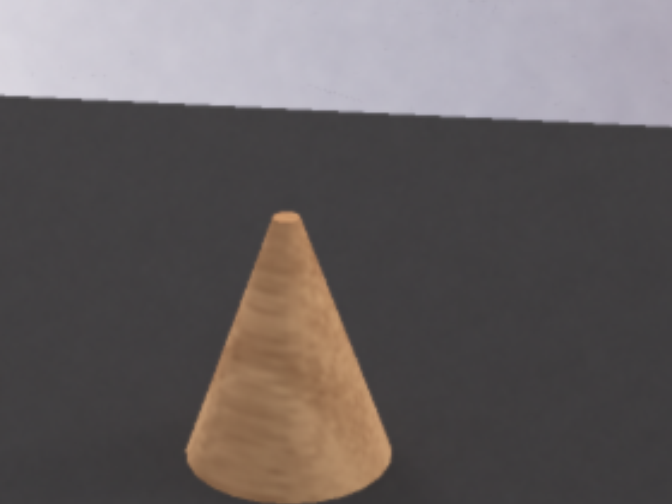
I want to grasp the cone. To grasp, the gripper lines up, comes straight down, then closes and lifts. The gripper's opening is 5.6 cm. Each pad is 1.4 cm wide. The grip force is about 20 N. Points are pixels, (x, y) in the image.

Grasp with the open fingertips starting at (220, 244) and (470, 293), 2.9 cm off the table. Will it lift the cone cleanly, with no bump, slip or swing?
No
